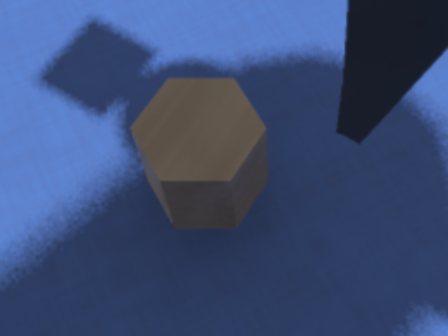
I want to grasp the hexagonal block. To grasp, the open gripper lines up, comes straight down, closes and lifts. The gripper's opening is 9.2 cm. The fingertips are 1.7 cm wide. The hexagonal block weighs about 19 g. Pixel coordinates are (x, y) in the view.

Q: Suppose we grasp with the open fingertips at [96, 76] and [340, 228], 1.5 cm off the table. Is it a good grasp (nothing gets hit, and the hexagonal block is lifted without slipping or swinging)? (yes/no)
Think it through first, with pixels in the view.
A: Way in: clear.
The fingers overlap it by 1.8 cm from their tips.
Width at the pads: 3.3 cm
Once gripped, the pads press on it head-on.
Weight: about 19 g
Center of mass: [203, 155], 0.4 cm horizontally from the middle of where it's gripped
The pads can hold that.
Answer: yes
